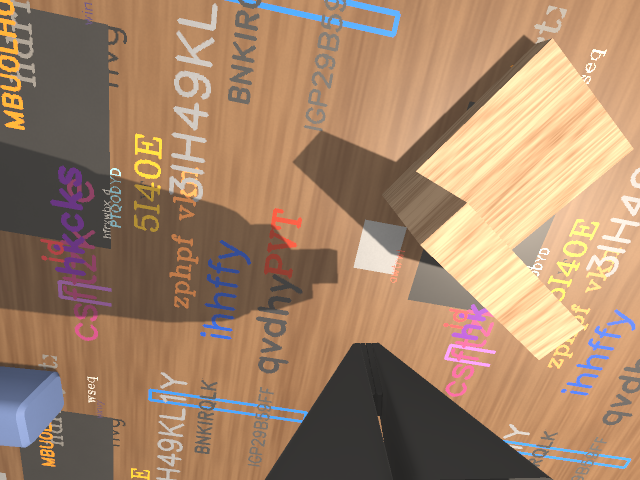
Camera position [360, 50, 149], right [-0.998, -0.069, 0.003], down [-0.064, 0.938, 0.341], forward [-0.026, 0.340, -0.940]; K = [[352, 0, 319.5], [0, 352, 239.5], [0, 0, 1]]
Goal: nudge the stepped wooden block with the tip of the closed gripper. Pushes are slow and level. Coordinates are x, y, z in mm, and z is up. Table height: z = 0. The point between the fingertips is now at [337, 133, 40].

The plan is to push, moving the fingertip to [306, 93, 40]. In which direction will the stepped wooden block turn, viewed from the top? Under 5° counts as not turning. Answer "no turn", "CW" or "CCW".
no turn

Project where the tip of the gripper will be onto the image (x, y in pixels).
[470, 259]
